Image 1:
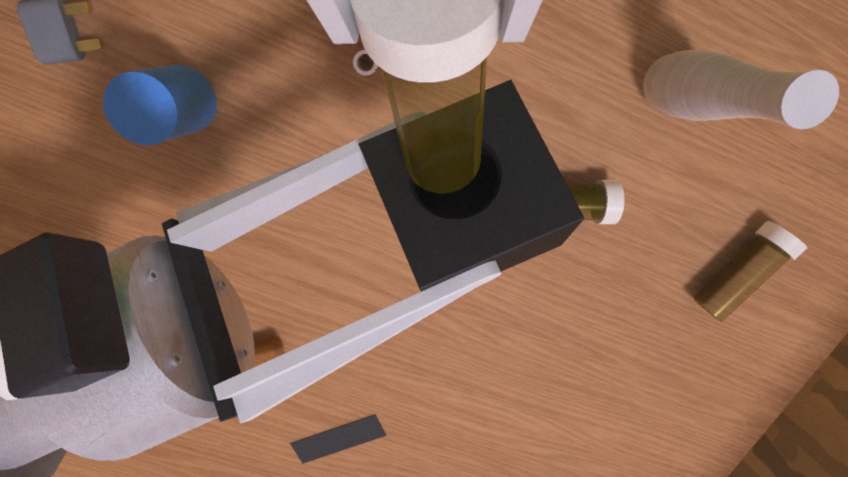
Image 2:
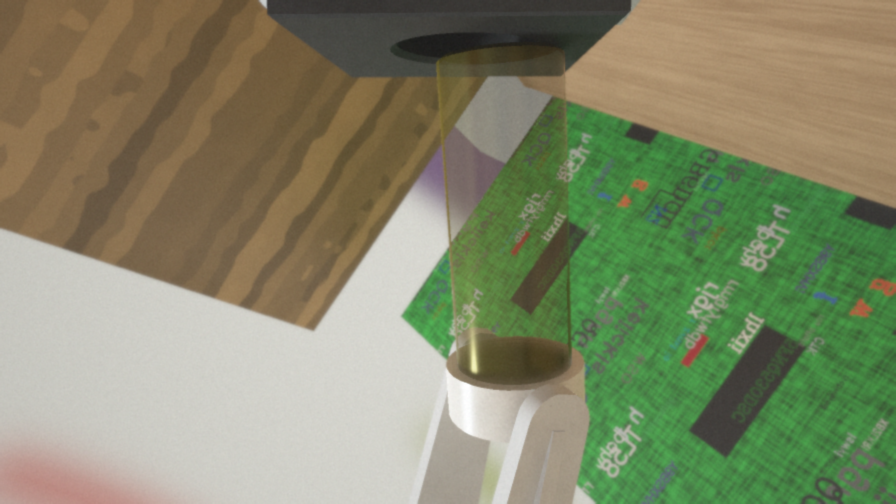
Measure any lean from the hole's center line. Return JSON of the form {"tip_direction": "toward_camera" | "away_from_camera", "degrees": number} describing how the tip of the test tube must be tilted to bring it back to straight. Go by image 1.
{"tip_direction": "away_from_camera", "degrees": 4}
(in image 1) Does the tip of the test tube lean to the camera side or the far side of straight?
It leans to the camera side, by 4°.
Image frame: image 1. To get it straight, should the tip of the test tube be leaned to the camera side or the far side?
Lean it 4° to the far side.
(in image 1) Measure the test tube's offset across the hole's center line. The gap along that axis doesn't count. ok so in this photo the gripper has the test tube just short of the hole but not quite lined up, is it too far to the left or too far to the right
too far to the left
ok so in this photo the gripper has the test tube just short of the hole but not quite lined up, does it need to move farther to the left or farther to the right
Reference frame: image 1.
farther to the right
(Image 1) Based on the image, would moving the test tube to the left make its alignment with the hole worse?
Yes
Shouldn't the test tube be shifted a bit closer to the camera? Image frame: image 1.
Yes
